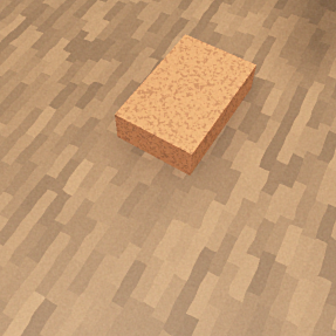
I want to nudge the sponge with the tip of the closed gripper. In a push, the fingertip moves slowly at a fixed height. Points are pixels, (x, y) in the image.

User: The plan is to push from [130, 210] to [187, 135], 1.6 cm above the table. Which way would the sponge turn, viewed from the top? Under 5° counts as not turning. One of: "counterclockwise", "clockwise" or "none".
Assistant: counterclockwise
